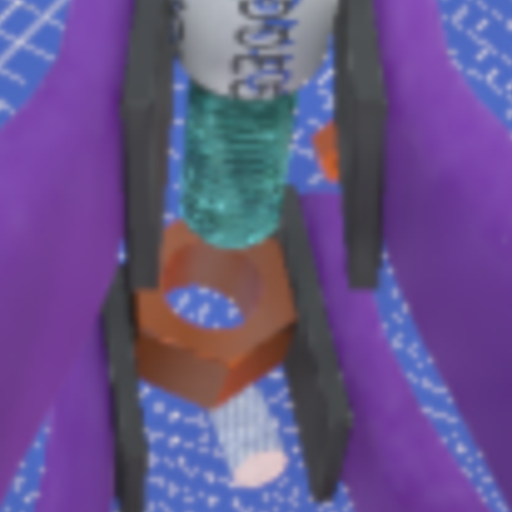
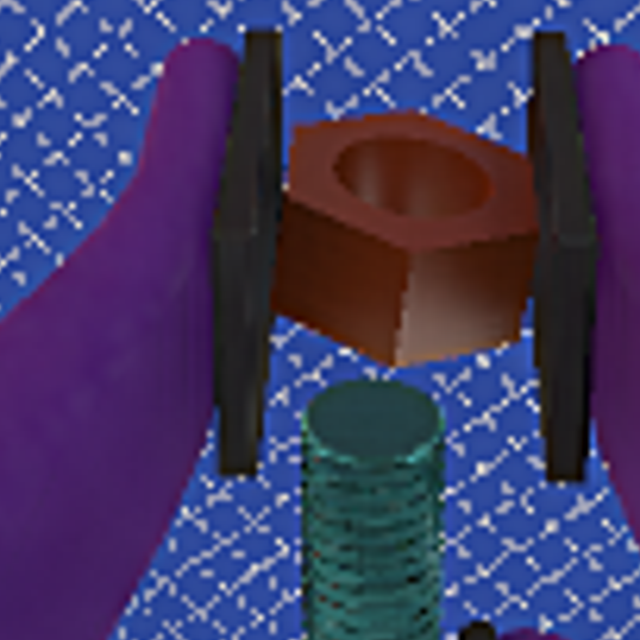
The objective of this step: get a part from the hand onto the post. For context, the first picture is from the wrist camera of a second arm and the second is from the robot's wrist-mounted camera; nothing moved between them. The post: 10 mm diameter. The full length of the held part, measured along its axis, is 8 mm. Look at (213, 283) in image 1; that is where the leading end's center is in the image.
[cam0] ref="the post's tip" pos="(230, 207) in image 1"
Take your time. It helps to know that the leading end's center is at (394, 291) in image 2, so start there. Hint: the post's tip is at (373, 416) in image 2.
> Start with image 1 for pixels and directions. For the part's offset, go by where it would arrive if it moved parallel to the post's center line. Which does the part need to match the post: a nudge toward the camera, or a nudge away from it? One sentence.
It needs a nudge away from the camera.
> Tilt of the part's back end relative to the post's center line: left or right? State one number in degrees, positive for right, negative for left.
-7
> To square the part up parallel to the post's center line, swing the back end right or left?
Right
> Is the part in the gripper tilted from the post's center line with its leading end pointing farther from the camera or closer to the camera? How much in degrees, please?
Farther, 2 degrees
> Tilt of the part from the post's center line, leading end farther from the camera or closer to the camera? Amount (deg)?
Farther, 2 degrees
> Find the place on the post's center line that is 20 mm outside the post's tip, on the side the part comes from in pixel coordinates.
(218, 317)
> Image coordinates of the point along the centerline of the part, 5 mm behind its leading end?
(203, 311)
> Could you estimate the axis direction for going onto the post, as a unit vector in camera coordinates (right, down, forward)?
[0.07, -0.72, -0.69]
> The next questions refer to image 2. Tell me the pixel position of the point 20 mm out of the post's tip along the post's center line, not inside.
(374, 150)
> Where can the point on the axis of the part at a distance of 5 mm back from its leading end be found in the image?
(405, 224)
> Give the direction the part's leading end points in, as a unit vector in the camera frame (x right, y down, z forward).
[-0.13, 0.92, 0.37]
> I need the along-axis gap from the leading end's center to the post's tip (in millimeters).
10.7 mm
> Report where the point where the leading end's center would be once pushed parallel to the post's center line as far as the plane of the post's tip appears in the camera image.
(393, 430)
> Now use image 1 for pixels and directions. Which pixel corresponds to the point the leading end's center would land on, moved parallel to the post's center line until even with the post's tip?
(219, 222)
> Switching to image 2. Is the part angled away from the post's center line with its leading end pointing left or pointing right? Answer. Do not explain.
Left
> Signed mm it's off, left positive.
-1.4 mm
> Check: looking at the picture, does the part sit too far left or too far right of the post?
Too far right
